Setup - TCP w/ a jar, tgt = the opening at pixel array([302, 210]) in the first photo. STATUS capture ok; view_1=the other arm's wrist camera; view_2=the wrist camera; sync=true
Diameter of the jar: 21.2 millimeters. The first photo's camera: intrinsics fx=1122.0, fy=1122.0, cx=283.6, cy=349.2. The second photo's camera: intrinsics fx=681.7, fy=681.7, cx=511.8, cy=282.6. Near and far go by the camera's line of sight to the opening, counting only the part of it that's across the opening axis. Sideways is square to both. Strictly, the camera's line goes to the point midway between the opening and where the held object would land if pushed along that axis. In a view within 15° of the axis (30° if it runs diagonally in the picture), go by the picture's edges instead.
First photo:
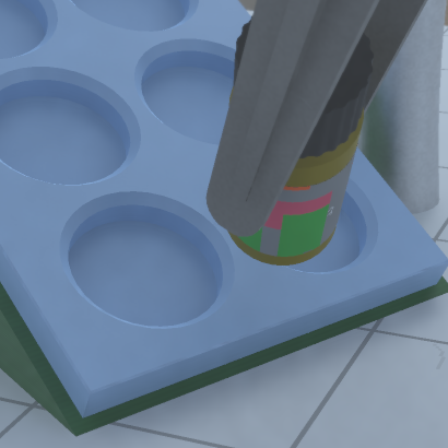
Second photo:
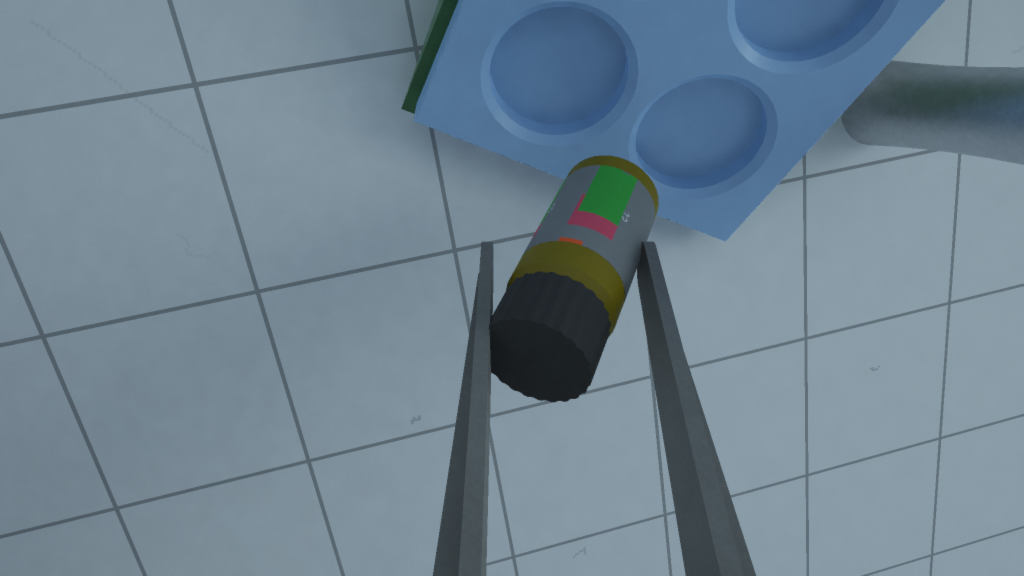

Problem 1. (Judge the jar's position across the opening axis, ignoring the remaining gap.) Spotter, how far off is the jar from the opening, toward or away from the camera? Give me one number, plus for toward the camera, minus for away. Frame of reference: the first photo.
+22.5 mm

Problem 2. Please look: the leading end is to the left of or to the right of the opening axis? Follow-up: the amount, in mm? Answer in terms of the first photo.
left, 3.3 mm

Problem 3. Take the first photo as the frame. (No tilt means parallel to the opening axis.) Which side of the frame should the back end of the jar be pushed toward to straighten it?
Right

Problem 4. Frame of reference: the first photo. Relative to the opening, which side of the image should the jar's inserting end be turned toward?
Left

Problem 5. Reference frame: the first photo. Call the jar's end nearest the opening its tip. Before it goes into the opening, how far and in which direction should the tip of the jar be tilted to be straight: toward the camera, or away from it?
20° toward the camera

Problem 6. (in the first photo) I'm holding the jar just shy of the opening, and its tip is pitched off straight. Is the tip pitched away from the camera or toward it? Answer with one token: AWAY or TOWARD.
AWAY
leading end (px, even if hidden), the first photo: (280, 218)
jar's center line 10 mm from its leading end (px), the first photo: (283, 193)
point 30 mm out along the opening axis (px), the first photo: (349, 105)
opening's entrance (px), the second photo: (701, 141)
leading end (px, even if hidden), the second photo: (612, 192)
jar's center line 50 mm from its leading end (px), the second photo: (538, 354)
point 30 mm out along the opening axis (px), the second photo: (730, 223)
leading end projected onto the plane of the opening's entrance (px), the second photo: (605, 149)
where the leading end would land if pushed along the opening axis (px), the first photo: (256, 274)

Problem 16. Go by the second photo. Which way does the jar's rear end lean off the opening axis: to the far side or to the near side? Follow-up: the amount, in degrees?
near side, 9 degrees
